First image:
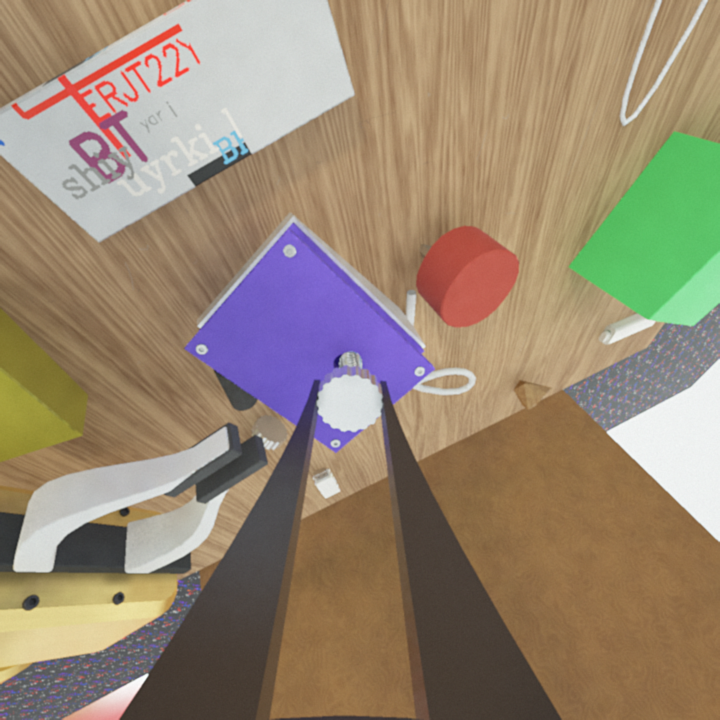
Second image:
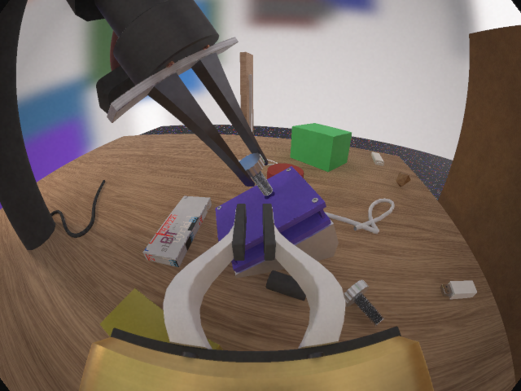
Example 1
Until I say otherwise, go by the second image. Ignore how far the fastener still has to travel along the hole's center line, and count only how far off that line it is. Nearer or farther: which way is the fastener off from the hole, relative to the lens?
Farther
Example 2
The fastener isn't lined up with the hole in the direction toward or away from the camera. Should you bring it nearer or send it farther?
Nearer
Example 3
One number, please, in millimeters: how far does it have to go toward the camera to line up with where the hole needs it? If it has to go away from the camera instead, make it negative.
+3.6 mm
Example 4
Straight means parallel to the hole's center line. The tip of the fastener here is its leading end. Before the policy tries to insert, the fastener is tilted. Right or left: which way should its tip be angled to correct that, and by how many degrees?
Left, 5 degrees
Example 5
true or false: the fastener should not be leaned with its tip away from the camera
true
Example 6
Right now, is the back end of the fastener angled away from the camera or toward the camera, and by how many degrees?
Toward the camera, 2 degrees
